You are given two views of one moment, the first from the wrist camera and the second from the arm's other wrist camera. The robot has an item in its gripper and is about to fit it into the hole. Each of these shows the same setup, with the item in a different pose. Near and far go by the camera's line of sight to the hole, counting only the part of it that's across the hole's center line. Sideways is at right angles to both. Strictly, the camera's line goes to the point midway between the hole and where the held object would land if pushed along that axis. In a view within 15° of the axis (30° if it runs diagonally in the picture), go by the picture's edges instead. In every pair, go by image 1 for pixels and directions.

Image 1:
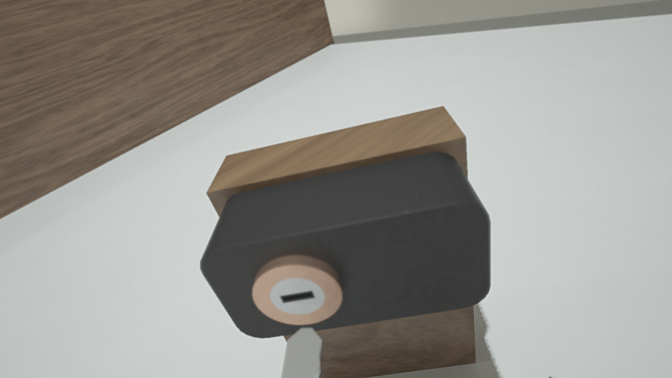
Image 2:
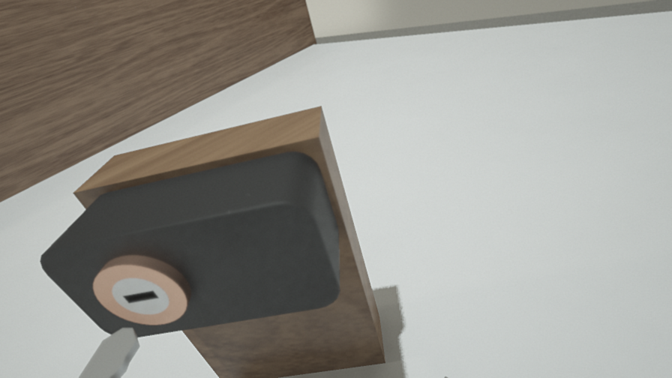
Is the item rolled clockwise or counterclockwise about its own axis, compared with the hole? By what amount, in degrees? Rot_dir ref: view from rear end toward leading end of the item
Clockwise, 10°
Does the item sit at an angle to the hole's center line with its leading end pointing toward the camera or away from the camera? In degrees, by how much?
0°
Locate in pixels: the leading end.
(307, 331)
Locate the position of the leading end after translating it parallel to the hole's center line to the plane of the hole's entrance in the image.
(310, 290)

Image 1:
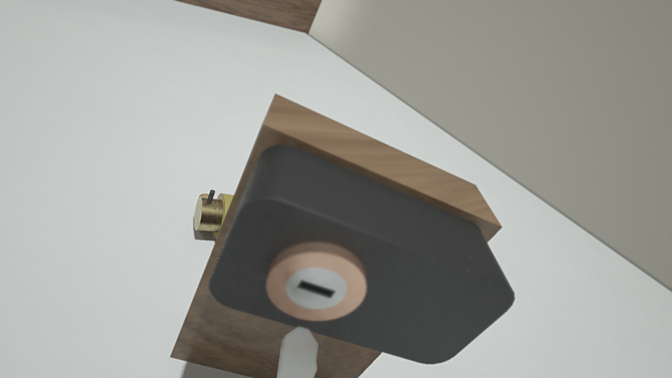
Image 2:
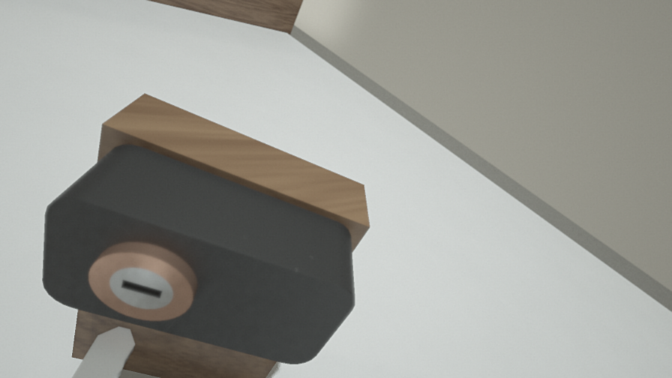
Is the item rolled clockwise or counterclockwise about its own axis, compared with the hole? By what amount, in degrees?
Counterclockwise, 1°
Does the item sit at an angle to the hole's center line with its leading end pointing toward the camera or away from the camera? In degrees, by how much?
0°
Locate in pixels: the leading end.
(301, 330)
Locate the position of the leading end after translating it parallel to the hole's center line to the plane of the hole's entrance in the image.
(303, 307)

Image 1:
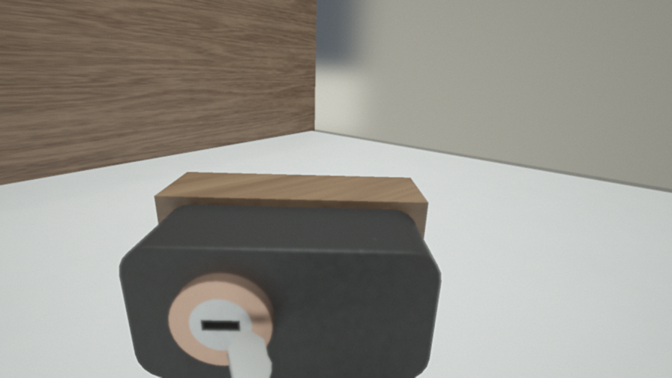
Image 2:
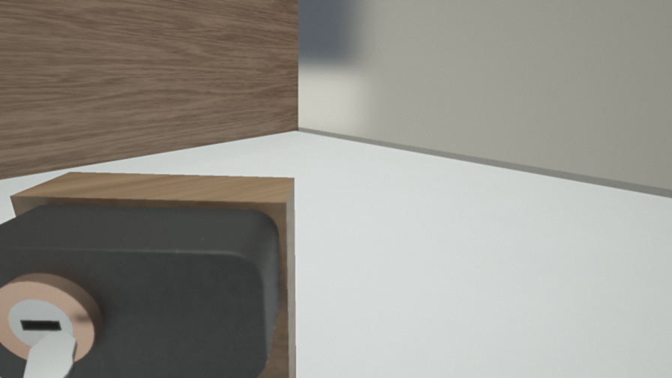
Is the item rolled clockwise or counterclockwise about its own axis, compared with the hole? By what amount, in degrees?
Clockwise, 7°
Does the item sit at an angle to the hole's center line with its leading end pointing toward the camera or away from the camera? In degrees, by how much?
Toward, 8°
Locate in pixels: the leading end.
(243, 334)
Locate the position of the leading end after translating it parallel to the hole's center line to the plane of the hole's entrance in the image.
(246, 325)

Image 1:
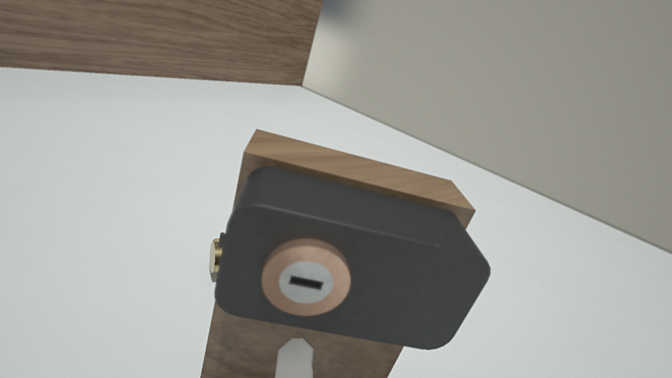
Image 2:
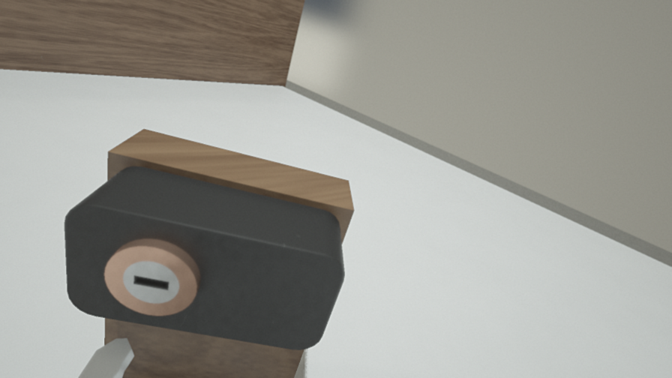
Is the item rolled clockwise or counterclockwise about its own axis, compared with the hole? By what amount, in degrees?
Counterclockwise, 16°
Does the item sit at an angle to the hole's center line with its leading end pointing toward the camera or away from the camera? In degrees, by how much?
0°
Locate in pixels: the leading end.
(297, 341)
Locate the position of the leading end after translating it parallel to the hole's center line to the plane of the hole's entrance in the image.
(300, 298)

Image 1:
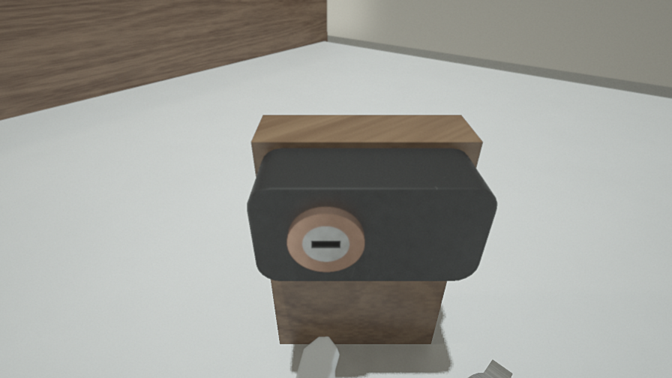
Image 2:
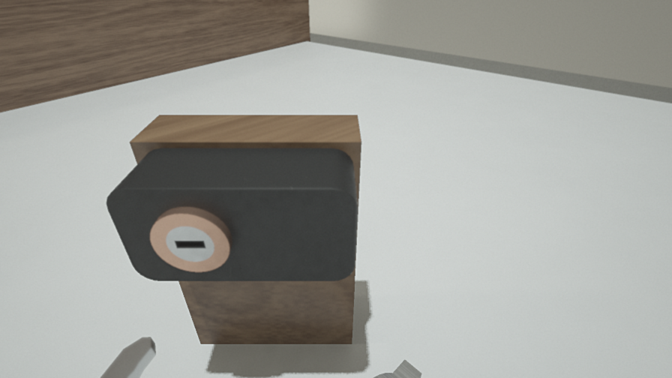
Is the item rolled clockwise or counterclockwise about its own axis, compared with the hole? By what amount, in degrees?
Counterclockwise, 16°
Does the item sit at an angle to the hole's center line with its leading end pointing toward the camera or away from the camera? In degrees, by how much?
Away, 5°
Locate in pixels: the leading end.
(324, 340)
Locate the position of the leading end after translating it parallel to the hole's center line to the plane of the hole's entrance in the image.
(327, 249)
